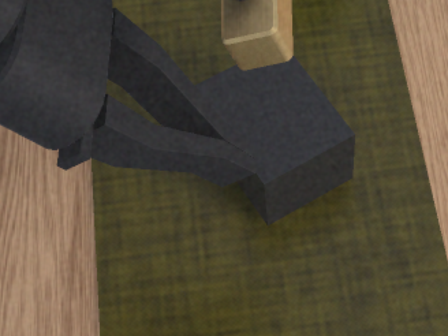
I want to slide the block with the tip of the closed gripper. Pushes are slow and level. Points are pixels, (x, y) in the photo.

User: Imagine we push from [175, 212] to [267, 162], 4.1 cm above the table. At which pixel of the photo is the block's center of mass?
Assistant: [275, 132]

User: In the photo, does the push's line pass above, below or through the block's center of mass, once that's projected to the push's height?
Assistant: Below it

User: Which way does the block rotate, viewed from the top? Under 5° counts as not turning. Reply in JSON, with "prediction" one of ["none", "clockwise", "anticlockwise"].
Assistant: {"prediction": "anticlockwise"}
